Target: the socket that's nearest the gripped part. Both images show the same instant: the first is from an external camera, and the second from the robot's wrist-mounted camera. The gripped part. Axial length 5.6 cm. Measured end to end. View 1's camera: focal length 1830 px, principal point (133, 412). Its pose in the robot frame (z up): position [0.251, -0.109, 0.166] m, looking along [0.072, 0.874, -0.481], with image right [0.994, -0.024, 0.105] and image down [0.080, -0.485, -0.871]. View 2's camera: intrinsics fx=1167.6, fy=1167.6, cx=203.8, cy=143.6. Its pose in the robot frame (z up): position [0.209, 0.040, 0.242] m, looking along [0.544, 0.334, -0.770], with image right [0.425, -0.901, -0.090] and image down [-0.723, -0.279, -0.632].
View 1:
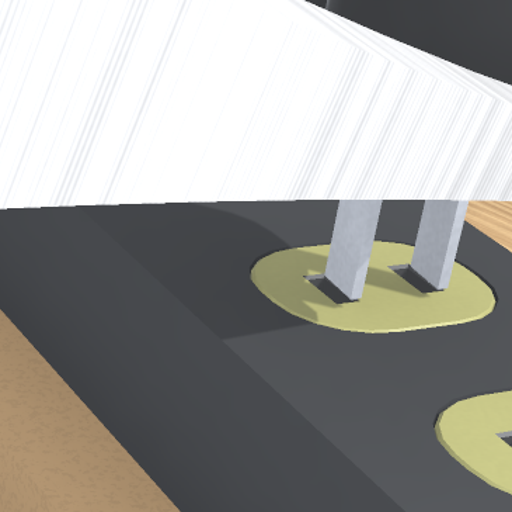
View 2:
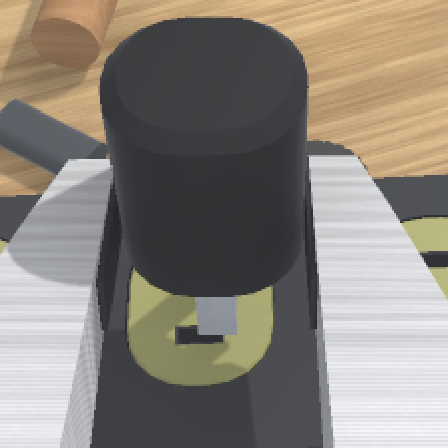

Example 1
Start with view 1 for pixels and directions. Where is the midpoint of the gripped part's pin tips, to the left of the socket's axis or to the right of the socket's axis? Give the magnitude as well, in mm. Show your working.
Leading end at (385, 284), socket at (373, 283)
Gap along the axis ≈ 1.5 mm
Pushed straight in, it lands at (383, 295)
Its miss has a component of 11.8 px right
Scale that way ≈ 8.08 px/mm
Offset = 11.8 / 8.08 = 1.5 mm
=> Right, 1.5 mm
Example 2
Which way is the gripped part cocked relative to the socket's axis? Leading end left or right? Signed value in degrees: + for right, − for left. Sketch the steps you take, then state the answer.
Leading end at (385, 284)
30 mm back along its center line: (437, 53)
If it were straight, that would be at (430, 49)
The difference has a component of 7.5 px right
At about 8.74 px/mm, that's 7.5 / 8.74 = 0.9 mm
Its back end leans asin(0.9 / 30) = 2° that way, so its leading end points left
=> -2
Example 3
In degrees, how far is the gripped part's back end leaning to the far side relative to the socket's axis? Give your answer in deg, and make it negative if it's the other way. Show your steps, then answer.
Leading end at (385, 284)
30 mm back along its center line: (437, 53)
If it were straight, that would be at (430, 49)
The difference has a component of 2.6 px to the near side
At about 2.52 px/mm, that's 2.6 / 2.52 = 1.0 mm
Its back end leans asin(1.0 / 30) = 2° that way, so its leading end points to the far side
=> -2
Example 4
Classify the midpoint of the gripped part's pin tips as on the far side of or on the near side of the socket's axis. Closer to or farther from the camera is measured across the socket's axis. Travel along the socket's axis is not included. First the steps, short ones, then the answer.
View 1: leading end at (385, 284), socket at (373, 283)
View 2: leading end at (218, 299), socket at (199, 301)
Let g be the gap along the axis, d the offset away from view 1's camera, and s the offset to the right in view 1
s ≈ 1.5 mm
In view 1 it looks 0.1 mm out along the axis: 0.92 g + 0.4 d = 0.1
In view 2 it looks 3.1 mm across the axis (right is positive): -0.69 d + 0.72 s = 3.1
Solving: g = 1.4 mm, d = -2.9 mm
=> Near side
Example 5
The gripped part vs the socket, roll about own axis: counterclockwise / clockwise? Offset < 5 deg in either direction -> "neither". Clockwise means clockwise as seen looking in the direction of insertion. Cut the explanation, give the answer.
neither
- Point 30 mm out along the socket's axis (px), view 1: (416, 52)
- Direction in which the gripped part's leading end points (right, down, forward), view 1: [-0.13, 0.85, 0.51]
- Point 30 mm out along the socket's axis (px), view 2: (180, 195)
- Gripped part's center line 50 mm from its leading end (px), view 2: (205, 101)
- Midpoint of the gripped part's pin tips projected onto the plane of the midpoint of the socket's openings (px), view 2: (219, 304)
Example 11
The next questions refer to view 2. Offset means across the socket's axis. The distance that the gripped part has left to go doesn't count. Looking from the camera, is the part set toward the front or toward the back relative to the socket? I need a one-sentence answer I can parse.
It is set toward the front.
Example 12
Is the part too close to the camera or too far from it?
Too close
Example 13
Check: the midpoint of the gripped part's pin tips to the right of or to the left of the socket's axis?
Right
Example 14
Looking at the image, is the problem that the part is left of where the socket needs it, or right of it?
It's right of it.
